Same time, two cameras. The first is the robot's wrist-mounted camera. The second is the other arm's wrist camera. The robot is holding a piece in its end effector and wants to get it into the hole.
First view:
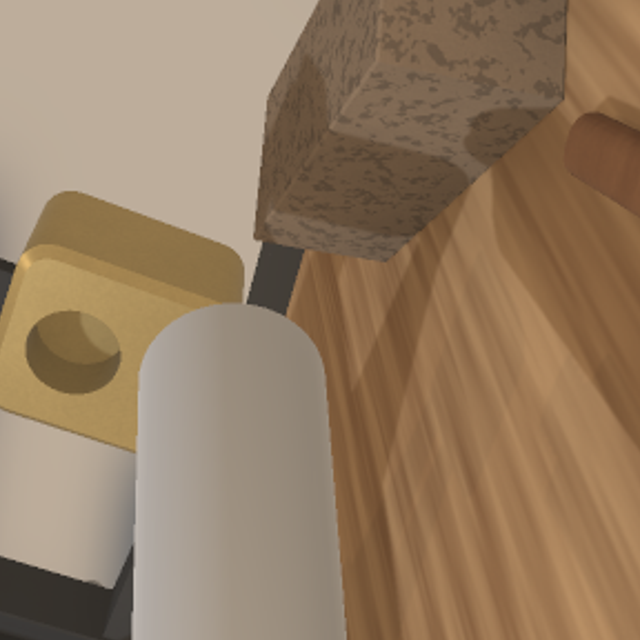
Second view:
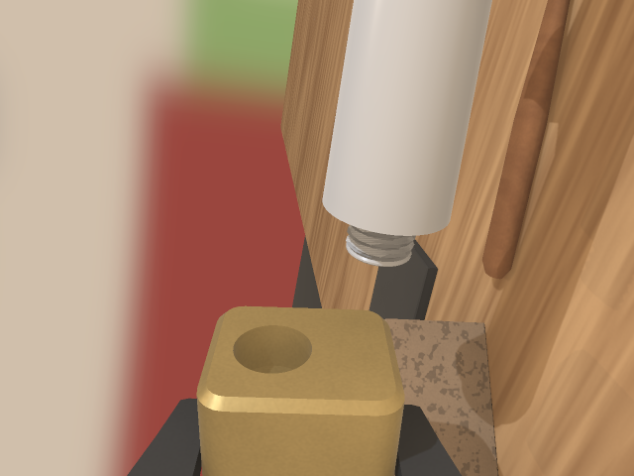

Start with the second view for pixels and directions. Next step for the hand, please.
Swing the piece's rear end 4 degrees left, pivoting on its leading end. Move the piece 22 mm left and 20 mm toward the camera. Then push it straight in.
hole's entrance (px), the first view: (73, 353)
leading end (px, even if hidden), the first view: (231, 347)
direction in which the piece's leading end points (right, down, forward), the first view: [-0.06, -0.51, 0.86]
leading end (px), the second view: (378, 251)
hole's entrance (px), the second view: (272, 347)
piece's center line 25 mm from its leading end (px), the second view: (395, 148)
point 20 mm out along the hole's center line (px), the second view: (273, 265)
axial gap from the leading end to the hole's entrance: 15 mm
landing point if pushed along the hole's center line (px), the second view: (372, 304)
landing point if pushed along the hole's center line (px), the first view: (234, 308)

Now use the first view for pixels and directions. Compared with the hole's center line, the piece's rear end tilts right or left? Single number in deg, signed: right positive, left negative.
3

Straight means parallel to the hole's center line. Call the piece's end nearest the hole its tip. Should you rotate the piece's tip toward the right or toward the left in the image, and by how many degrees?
Toward the right, 3°
